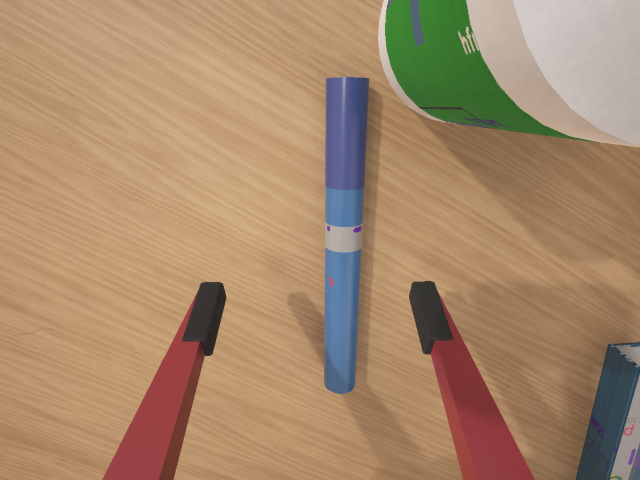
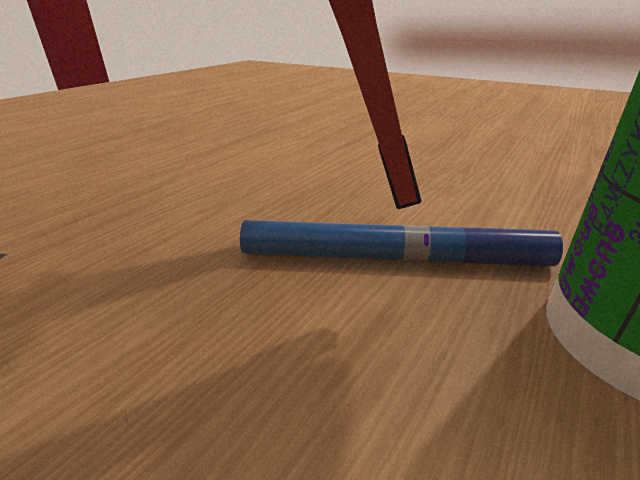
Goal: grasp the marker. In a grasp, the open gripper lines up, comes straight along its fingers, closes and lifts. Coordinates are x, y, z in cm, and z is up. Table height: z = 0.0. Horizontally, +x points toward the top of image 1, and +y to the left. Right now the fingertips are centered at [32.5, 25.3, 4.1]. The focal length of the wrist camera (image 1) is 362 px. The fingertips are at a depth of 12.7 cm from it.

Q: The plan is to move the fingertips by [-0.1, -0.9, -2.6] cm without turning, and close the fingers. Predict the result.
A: It slips out of the fingers as they lift.
